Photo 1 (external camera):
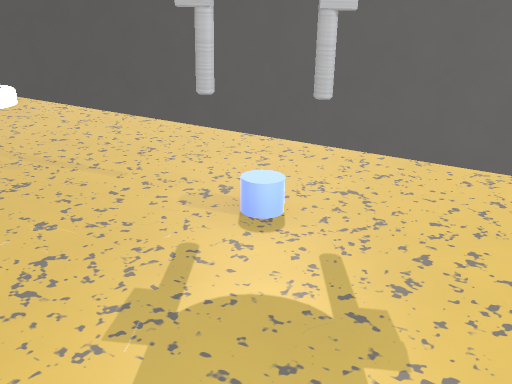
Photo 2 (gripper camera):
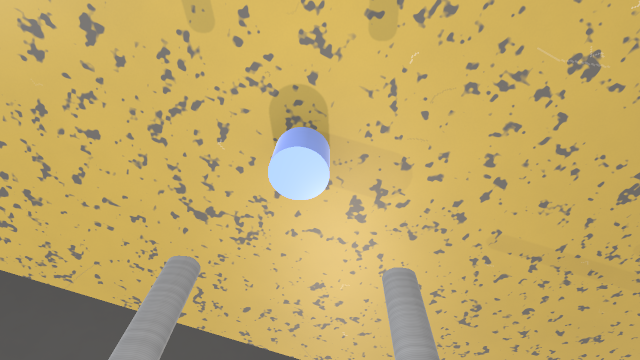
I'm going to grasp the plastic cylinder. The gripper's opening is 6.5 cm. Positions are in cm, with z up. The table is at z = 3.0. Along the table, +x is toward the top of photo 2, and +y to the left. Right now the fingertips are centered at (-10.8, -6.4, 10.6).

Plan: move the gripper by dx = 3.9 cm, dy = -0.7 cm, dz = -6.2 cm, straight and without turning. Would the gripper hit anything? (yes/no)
no

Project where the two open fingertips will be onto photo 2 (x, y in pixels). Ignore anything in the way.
(247, 106) and (387, 113)

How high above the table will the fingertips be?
1.4 cm

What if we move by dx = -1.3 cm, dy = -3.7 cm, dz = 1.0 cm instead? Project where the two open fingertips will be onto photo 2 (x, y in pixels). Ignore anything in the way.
(302, 312) and (487, 323)

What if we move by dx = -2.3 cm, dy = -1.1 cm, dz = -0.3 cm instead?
(242, 302) and (402, 311)

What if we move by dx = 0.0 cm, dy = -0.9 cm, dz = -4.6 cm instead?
(253, 195) and (388, 202)

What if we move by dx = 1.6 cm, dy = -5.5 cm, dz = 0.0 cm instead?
(357, 233) and (554, 243)

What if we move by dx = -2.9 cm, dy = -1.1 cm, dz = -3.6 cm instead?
(258, 255) and (388, 261)

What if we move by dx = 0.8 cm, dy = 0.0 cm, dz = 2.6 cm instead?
(165, 310) and (395, 323)
